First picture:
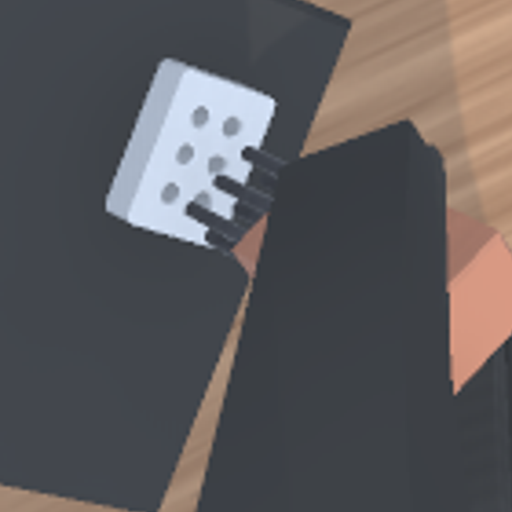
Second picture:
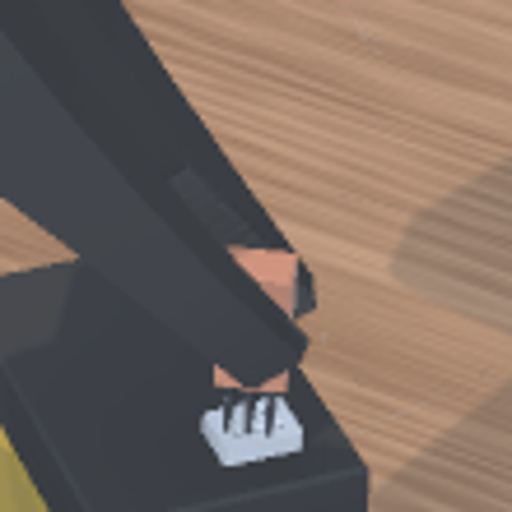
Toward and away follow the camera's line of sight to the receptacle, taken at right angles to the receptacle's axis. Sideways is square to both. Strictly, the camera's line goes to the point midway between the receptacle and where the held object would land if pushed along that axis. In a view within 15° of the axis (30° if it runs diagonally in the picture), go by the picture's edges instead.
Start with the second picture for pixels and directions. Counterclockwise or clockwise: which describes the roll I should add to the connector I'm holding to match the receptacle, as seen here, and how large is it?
Counterclockwise, 29.7°.
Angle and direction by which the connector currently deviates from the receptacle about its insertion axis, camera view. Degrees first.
29.7° clockwise
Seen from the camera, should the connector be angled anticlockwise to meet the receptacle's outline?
Yes
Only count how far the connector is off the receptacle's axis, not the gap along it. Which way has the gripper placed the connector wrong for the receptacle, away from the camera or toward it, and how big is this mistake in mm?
Toward the camera, 2.3 mm.
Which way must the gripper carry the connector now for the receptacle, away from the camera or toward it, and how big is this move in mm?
Away from the camera, 2.3 mm.
